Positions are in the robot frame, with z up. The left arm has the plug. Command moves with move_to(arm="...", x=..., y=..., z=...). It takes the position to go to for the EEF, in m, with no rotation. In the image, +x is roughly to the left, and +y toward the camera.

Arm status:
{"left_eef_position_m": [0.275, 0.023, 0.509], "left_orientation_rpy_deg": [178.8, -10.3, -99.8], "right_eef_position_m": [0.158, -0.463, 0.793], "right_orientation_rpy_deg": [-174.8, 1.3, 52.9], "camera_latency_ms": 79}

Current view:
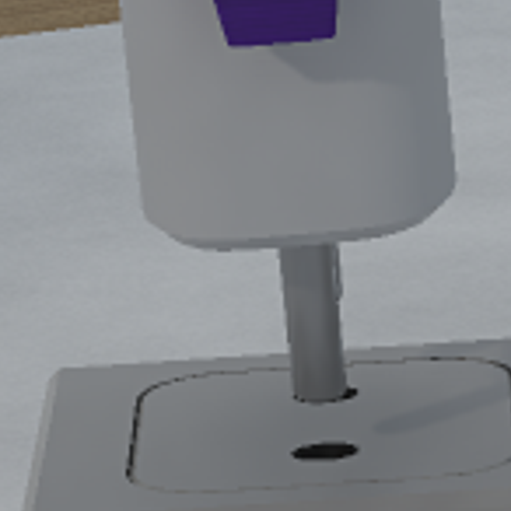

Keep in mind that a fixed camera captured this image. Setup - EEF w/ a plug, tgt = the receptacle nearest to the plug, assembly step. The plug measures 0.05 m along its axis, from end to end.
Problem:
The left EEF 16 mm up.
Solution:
move_to(arm="left", x=0.275, y=0.023, z=0.525)
